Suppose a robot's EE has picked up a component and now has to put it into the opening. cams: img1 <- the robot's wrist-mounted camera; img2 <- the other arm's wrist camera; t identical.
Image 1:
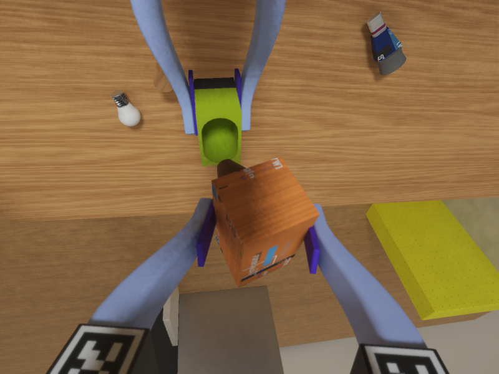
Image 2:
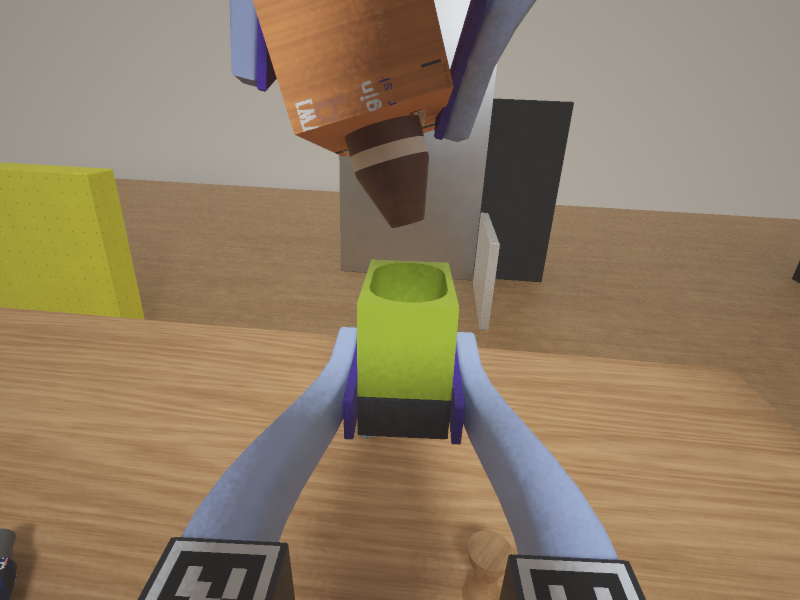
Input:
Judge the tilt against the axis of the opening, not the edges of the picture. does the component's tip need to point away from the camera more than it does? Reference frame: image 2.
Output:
yes

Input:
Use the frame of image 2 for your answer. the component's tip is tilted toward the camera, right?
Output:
yes

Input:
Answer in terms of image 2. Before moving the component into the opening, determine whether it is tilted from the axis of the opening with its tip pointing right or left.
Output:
right

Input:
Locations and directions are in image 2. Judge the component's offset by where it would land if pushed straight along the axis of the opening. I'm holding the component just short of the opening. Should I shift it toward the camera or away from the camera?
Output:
I should shift it toward the camera.

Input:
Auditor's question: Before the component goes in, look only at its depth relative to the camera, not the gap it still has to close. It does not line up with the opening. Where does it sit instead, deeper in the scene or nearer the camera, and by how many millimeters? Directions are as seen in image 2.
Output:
Deeper in the scene, 6 mm

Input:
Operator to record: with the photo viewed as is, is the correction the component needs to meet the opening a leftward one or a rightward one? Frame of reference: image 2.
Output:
Rightward

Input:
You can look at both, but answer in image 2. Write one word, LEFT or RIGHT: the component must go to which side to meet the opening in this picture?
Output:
RIGHT

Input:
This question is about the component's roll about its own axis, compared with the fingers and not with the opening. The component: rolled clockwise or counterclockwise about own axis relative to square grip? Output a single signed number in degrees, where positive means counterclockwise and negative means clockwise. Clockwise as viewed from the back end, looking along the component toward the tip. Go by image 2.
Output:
-5.0

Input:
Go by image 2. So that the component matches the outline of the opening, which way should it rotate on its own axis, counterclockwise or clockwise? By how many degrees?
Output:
0.8° clockwise

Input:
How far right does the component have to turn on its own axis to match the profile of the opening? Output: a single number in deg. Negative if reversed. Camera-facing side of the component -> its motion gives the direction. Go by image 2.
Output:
-0.8

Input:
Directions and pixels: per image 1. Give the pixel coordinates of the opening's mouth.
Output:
x=220, y=142

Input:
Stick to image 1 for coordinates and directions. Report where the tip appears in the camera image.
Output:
x=224, y=168

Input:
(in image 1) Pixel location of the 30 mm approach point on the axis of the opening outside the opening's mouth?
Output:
x=225, y=183

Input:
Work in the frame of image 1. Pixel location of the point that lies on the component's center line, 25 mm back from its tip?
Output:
x=245, y=206

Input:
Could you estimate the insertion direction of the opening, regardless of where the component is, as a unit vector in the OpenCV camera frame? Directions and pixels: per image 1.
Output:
[-0.15, -0.76, 0.63]

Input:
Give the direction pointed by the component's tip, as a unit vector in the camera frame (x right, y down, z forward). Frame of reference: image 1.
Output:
[-0.44, -0.77, 0.46]

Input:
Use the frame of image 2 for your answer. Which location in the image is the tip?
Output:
x=408, y=222

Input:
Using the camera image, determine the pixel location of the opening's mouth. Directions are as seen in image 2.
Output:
x=409, y=280

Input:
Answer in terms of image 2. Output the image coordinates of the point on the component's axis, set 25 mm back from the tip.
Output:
x=381, y=124

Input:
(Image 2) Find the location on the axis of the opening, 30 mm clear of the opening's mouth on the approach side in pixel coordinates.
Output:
x=414, y=158

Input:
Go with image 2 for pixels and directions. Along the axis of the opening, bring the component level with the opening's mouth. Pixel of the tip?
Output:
x=406, y=272

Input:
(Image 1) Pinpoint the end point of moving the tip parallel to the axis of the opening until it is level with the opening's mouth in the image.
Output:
x=222, y=150
